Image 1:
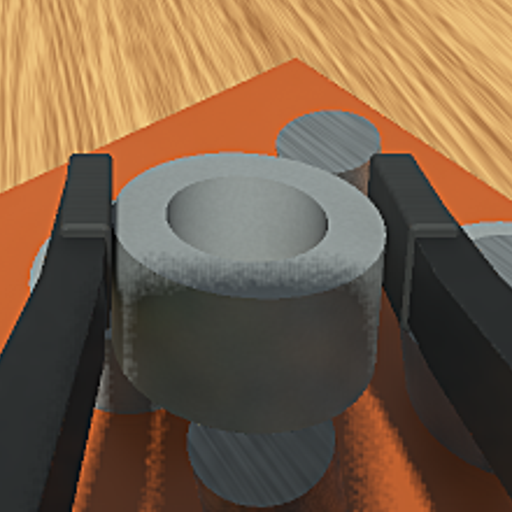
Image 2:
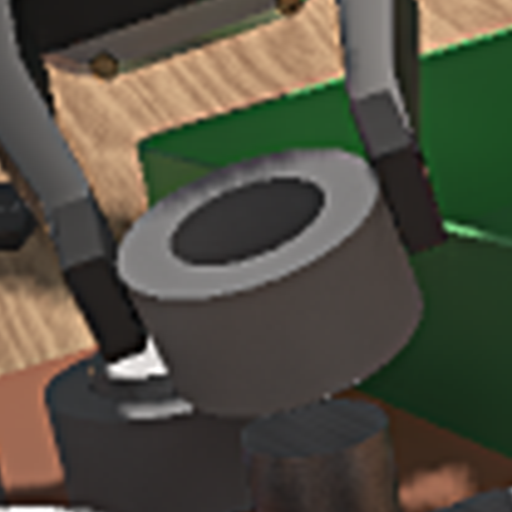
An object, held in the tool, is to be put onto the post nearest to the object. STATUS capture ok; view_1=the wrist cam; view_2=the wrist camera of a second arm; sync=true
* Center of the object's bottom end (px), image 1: (241, 336)
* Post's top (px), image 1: (259, 435)
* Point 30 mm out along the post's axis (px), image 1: (227, 279)
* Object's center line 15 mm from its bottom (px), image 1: (245, 242)
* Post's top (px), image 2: (313, 427)
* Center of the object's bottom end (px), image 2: (297, 339)
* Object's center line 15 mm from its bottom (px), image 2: (258, 247)
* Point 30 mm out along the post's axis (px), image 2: (276, 227)
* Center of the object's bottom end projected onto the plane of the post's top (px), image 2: (315, 438)
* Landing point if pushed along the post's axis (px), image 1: (256, 410)
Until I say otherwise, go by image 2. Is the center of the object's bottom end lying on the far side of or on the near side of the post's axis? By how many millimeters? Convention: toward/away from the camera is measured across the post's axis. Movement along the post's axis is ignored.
Near side, 4 mm
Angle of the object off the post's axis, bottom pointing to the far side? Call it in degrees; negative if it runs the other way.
9.9
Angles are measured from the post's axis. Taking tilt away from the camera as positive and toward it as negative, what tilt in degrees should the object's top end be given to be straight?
+9.9°
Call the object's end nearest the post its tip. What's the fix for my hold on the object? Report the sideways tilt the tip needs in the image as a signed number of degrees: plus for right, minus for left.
-11.1°
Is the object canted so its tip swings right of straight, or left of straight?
Right
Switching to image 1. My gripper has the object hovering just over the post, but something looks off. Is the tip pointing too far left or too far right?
Too far left.
